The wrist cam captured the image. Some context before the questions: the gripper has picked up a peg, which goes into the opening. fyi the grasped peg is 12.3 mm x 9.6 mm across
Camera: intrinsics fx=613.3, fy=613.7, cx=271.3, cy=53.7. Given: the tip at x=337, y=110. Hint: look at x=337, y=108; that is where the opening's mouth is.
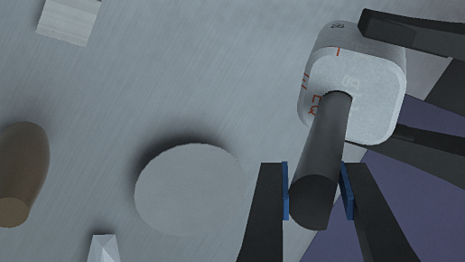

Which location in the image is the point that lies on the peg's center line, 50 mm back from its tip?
x=325, y=161
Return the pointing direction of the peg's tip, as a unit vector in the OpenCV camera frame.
[0.16, -0.16, 0.97]
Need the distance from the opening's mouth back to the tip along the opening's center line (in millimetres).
1 mm
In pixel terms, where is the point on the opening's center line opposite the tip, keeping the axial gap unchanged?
x=337, y=109
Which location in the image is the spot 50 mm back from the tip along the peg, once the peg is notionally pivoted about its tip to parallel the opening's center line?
x=319, y=191
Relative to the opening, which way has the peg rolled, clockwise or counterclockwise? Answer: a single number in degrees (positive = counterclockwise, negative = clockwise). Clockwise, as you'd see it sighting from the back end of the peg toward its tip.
0
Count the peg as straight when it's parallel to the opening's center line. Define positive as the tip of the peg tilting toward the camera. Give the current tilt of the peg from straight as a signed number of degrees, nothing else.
-10
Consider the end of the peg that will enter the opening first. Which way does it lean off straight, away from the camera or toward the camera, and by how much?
Away from the camera, 10°
